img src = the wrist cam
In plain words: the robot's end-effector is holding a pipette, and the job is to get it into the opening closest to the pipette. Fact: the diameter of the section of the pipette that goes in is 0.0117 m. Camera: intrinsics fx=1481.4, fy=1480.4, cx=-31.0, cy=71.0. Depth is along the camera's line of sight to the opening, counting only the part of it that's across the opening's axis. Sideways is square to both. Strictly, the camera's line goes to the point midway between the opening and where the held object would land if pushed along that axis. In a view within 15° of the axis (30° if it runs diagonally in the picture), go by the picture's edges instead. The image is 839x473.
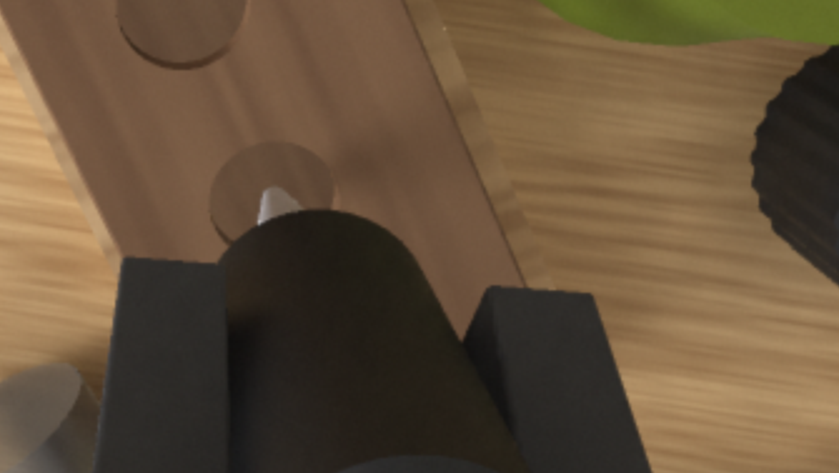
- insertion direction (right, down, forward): [0.07, -0.26, 0.96]
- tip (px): (274, 197)
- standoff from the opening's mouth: 0.2 mm
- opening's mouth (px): (273, 202)
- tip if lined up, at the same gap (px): (274, 203)
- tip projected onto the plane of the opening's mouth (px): (274, 196)
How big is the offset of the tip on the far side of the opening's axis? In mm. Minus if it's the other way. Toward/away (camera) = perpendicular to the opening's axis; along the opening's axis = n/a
-0.6
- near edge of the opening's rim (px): (253, 145)
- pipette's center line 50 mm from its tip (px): (362, 454)
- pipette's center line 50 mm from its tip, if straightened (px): (365, 445)
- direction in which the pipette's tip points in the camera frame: [0.07, -0.28, 0.96]
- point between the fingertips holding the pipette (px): (331, 348)
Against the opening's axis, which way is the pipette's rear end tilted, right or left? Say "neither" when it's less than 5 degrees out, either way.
neither
